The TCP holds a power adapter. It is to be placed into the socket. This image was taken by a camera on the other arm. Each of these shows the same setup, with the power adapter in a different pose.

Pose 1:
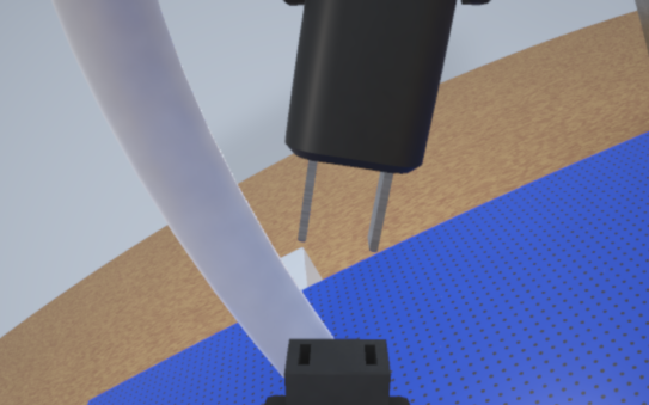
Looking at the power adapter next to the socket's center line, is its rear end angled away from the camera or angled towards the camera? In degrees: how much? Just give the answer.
0.0 deg
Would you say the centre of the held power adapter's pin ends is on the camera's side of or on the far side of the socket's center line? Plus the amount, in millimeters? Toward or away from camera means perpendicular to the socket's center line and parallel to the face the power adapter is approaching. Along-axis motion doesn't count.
far side, 5.3 mm
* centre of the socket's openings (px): (337, 354)
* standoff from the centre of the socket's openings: 21.2 mm

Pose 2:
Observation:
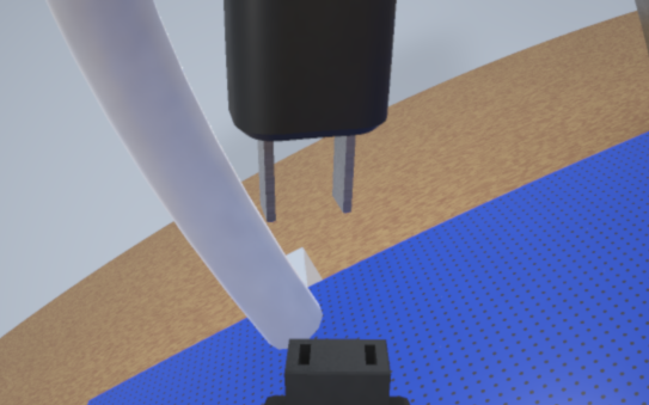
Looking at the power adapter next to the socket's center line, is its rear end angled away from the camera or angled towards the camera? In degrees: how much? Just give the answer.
towards, 10.2 deg
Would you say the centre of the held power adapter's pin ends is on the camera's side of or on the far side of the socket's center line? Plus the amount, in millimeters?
far side, 1.3 mm
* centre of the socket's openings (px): (337, 354)
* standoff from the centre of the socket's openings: 28.6 mm

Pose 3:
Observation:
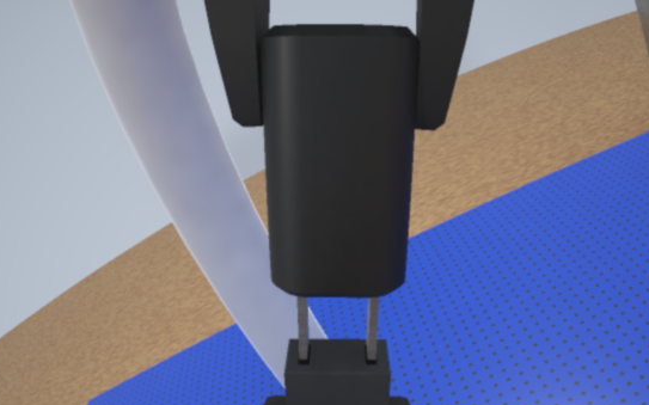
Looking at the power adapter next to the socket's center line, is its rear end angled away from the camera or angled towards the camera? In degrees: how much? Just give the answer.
0.0 deg
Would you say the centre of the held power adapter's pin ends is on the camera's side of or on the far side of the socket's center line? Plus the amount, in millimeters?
camera's side, 0.2 mm
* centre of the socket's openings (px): (337, 354)
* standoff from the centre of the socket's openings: 0.9 mm

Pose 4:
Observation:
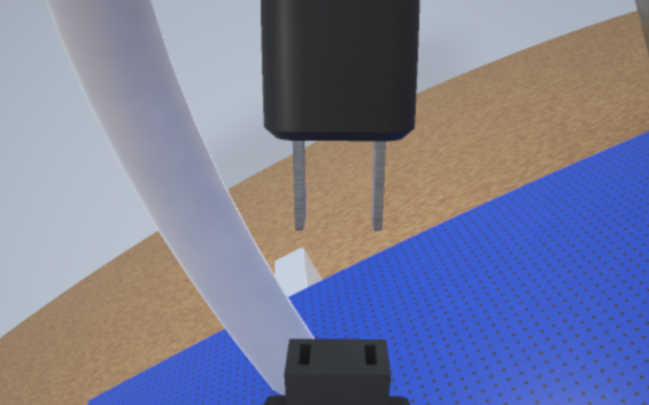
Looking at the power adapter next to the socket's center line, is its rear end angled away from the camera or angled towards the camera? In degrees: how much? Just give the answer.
0.0 deg
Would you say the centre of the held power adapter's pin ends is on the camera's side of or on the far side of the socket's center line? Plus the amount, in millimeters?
0.0 mm
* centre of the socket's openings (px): (337, 354)
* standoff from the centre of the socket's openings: 26.3 mm

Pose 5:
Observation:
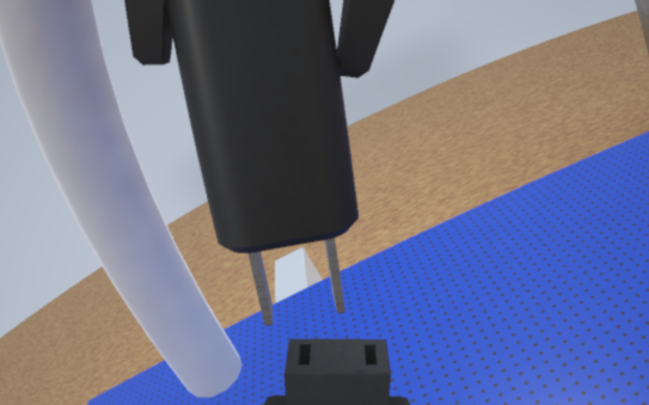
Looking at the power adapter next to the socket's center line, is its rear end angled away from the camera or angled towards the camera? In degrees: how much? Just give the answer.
away, 0.8 deg
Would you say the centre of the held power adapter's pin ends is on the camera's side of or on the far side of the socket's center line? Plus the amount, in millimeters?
camera's side, 1.9 mm
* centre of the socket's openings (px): (337, 354)
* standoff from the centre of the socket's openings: 10.5 mm
